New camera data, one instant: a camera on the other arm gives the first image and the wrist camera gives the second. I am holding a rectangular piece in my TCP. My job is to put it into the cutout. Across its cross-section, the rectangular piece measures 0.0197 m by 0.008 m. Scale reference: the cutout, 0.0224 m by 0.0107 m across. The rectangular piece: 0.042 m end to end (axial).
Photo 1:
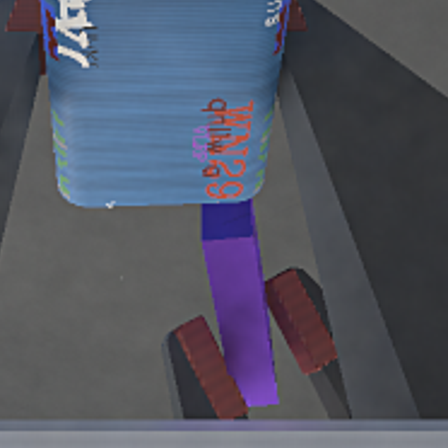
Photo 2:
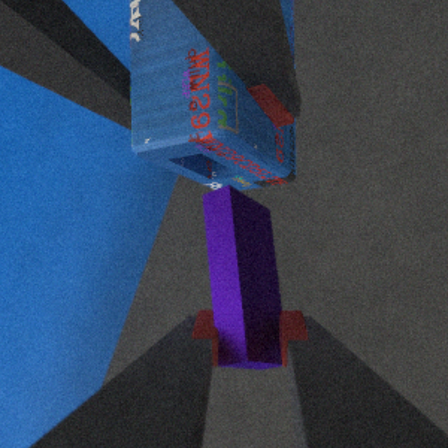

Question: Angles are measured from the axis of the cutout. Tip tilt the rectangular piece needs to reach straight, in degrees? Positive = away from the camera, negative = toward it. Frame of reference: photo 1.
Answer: -7°
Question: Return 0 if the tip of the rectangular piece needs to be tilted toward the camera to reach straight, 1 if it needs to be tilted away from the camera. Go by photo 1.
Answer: 0
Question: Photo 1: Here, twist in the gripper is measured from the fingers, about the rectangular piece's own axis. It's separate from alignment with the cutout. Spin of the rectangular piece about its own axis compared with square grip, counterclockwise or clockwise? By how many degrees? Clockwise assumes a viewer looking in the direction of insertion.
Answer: counterclockwise, 32°
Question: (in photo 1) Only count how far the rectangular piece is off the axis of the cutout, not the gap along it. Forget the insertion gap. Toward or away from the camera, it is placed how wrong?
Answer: Too much toward the camera
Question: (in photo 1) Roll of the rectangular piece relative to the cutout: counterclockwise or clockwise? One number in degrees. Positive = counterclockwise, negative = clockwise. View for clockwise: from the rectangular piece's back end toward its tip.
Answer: 4
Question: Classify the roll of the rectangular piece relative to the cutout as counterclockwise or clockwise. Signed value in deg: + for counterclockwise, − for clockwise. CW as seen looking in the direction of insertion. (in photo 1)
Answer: 4
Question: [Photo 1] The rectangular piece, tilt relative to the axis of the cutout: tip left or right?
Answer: left
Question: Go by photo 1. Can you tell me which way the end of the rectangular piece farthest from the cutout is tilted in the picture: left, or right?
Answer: Right
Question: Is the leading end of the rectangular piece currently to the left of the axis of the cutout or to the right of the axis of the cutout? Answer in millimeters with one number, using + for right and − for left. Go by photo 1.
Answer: 14.8
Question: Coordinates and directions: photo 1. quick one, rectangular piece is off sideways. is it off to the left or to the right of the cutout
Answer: to the right
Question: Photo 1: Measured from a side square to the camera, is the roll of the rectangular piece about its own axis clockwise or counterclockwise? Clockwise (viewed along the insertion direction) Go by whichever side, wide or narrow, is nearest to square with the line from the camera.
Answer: counterclockwise
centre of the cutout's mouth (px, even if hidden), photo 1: (136, 103)
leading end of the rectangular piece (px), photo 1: (224, 192)
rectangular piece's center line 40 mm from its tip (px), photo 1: (250, 348)
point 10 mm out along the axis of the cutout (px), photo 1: (136, 145)
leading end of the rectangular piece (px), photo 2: (237, 202)
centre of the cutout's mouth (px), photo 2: (206, 167)
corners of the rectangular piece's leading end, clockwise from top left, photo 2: (202, 195), (229, 184), (270, 209), (245, 218)
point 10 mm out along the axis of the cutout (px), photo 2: (207, 202)
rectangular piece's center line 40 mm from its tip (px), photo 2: (254, 356)
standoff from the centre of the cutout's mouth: 13.1 mm
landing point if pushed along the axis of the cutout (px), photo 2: (237, 152)
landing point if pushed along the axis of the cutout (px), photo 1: (230, 137)
